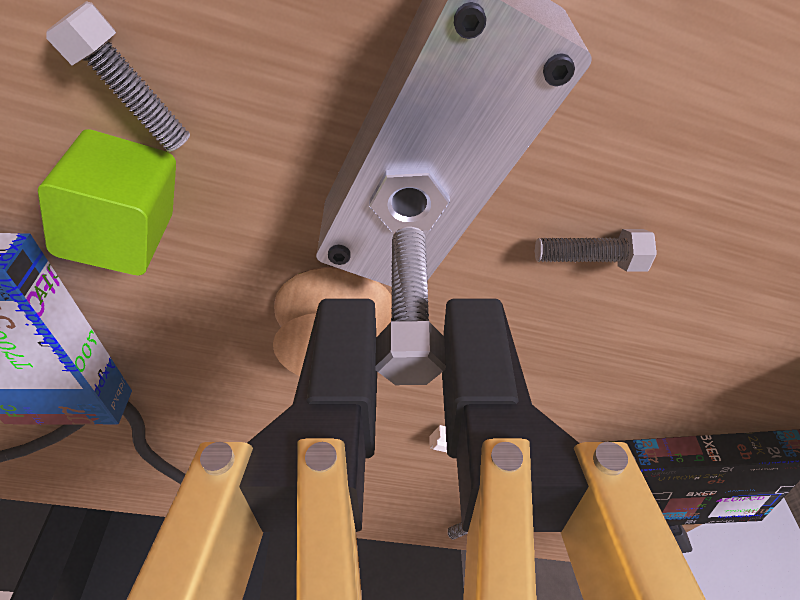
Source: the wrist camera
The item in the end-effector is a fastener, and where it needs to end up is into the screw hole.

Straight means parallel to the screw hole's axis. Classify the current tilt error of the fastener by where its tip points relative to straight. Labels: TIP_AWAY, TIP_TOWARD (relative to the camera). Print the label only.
TIP_TOWARD
